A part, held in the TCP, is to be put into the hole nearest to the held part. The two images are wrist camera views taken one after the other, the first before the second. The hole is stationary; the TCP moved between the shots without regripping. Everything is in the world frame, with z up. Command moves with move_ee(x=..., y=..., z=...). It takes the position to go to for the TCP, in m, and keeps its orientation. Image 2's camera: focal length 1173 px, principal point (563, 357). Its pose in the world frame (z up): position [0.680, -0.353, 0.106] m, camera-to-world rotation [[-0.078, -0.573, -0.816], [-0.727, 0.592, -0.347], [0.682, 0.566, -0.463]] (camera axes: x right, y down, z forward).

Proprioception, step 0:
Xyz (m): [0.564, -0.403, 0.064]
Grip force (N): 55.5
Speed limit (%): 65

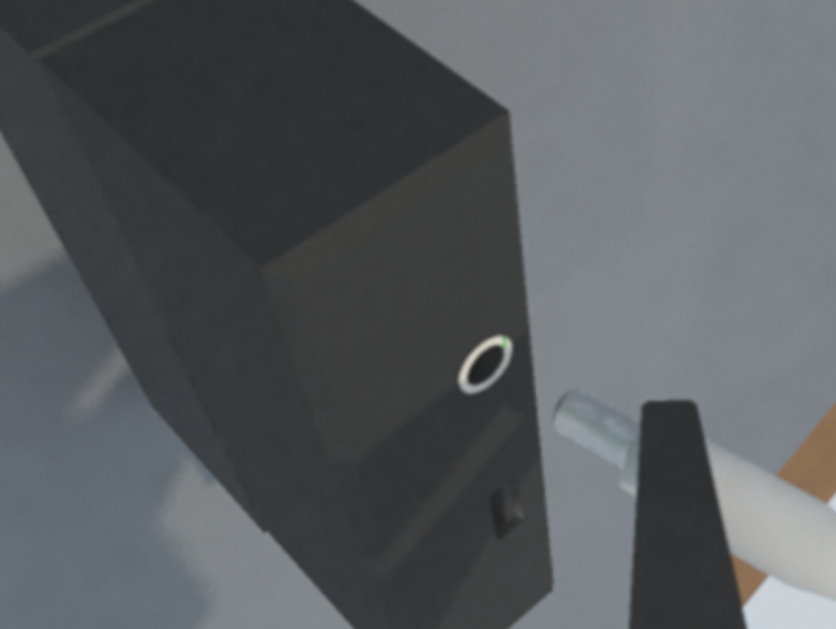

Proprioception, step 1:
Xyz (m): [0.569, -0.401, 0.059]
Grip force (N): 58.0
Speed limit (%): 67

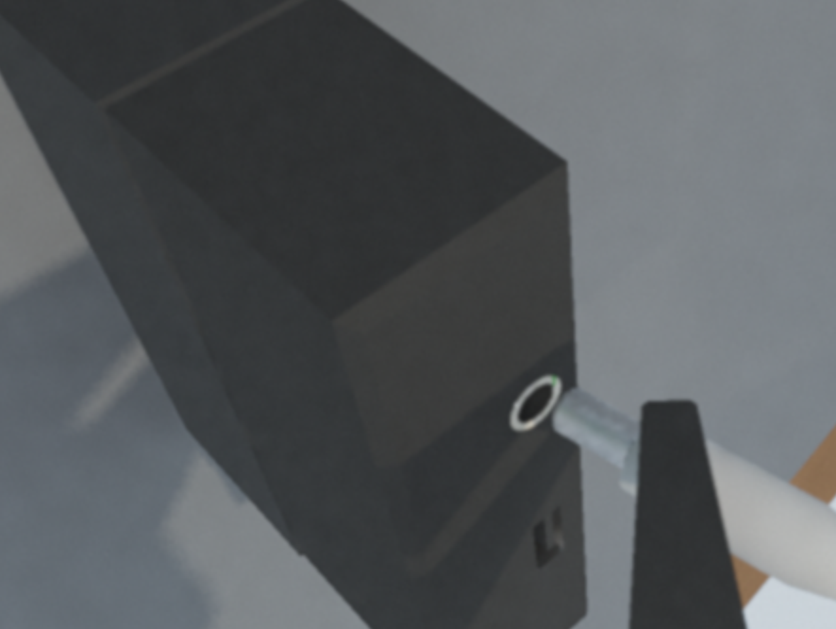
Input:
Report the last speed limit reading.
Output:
67%
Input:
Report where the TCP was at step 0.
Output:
[0.564, -0.403, 0.064]
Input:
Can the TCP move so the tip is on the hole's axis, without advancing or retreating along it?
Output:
move_ee(x=0.567, y=-0.400, z=0.059)
